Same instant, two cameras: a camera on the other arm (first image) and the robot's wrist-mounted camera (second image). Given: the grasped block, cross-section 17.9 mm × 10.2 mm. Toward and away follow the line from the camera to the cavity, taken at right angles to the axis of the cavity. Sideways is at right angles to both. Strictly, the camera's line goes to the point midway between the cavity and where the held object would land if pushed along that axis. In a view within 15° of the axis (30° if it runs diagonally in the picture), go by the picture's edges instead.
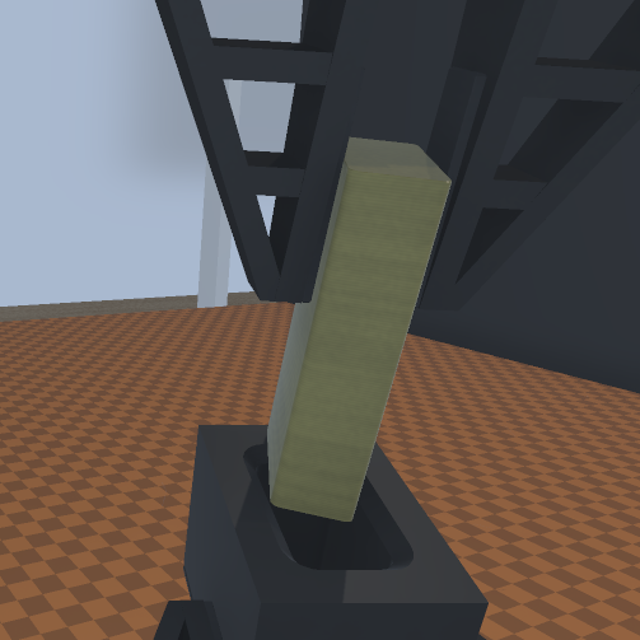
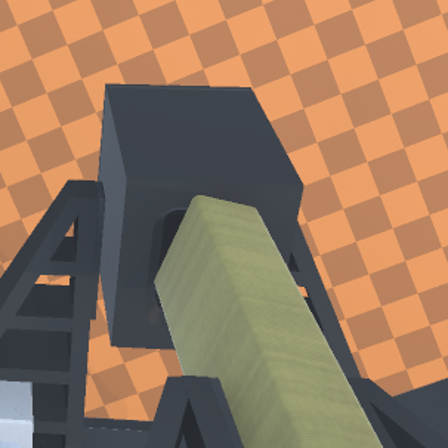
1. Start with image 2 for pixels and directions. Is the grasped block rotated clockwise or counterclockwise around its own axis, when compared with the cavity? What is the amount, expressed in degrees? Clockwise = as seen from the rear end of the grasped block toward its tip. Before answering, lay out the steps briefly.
Across its tip, its midline runs from [172, 240] to [235, 254]
Matched to the cavity, that would run from [170, 247] to [238, 247]
So it's rolled about 15° clockwise
Answer: 15 deg clockwise
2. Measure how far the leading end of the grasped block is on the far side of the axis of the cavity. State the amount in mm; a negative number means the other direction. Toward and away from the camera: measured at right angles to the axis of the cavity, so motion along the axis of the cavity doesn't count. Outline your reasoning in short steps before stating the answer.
Image 2: tip at [204, 247], cavity at [201, 271]
Image 1: tip at [306, 471], cavity at [320, 500]
Let g be the gap along the axis, d the offset away from image 2's camera, and s the offset to the right in image 2
s ≈ 1.5 mm
In image 2 it looks -3.2 mm out along the axis: 0.67 g + 0.74 d - 0.01 s = -3.2
In image 1 it looks 3.2 mm out along the axis: 0.79 g - 0.42 d + 0.45 s = 3.2
Solving: g = 0.6 mm, d = -4.9 mm
Answer: -4.9
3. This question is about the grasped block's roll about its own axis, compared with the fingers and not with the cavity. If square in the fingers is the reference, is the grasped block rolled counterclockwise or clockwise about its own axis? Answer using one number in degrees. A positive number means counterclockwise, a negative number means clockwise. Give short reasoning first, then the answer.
Across its tip, its midline runs from [172, 240] to [235, 254]
Square in the fingers, that would run from [170, 247] to [238, 247]
So it's rolled about 15° clockwise
Answer: -15
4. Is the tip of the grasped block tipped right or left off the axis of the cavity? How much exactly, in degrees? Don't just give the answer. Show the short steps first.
Tip at [204, 247]
30 mm back along its center line: [273, 413]
If it were straight, that would be at [258, 412]
The difference has a component of 14.0 px right
At about 8.63 px/mm, that's 14.0 / 8.63 = 1.6 mm
Its rear end leans asin(1.6 / 30) = 3° that way, so its tip points left
Answer: 3 deg left
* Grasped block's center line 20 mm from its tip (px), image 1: [338, 345]
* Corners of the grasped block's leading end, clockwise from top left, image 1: [266, 427], [337, 441], [353, 524], [270, 505]
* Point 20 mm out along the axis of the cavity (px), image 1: [346, 370]
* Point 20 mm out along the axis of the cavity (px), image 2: [233, 373]
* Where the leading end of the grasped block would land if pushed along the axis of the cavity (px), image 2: [203, 244]
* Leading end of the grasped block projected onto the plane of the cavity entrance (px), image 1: [305, 474]
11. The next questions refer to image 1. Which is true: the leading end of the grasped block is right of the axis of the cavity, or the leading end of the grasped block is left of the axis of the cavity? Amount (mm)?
2.4 mm left
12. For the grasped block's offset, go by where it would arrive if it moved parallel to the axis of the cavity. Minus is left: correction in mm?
2.4 mm
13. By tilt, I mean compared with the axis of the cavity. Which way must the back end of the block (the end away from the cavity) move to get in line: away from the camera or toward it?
Toward it
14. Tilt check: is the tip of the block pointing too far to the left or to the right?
left
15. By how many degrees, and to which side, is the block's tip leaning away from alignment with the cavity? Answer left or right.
3 degrees, left
